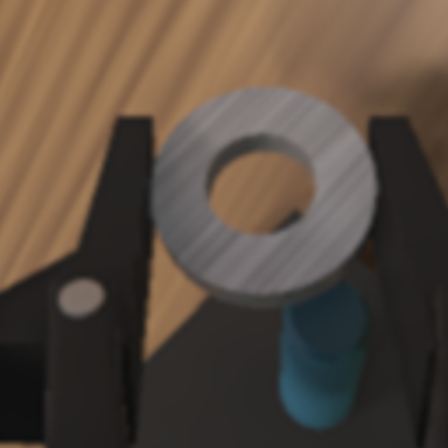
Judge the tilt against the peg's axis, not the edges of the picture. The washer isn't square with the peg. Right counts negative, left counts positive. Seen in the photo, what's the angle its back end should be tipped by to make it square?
-5°
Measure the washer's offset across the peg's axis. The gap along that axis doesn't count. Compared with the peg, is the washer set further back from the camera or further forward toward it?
Further back
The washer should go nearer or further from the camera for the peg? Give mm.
Nearer, 14.0 mm.
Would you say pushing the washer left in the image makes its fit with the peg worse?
Yes
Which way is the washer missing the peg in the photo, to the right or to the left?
It's missing it to the left.
